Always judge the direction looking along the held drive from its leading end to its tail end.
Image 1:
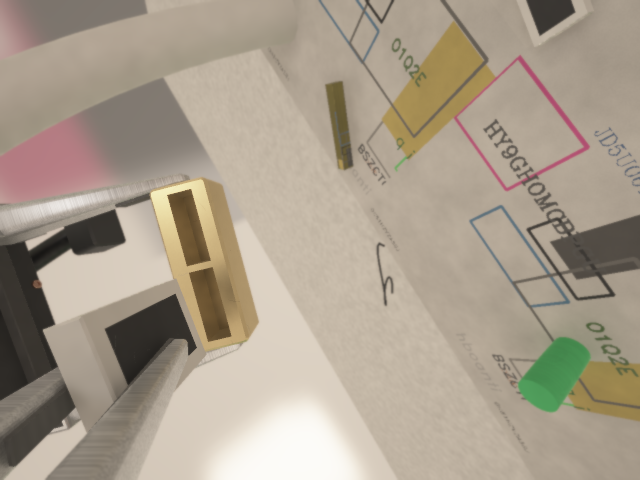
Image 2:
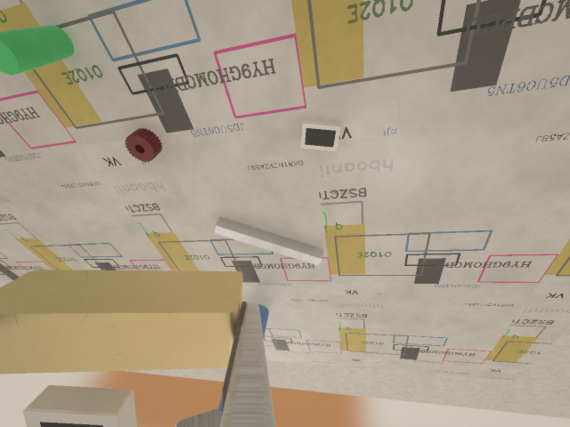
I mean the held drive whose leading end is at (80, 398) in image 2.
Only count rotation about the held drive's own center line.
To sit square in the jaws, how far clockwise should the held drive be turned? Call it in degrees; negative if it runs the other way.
-21.4
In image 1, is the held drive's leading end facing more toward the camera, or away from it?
Away
